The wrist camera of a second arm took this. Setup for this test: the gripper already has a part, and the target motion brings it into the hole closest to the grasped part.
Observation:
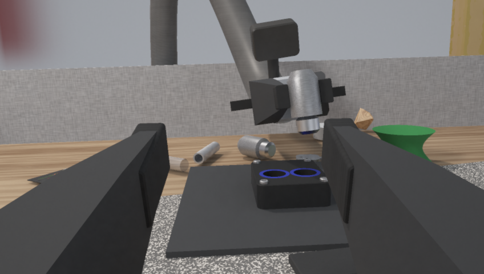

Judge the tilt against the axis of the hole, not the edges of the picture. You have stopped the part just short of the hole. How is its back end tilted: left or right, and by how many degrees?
Left, 7°
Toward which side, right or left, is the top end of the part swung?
left
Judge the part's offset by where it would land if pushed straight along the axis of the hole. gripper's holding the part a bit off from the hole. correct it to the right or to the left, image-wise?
to the left
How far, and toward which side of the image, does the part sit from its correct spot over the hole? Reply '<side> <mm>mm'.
right 3.0mm
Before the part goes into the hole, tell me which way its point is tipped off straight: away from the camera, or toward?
Toward
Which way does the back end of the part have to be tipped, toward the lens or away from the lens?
Toward the lens
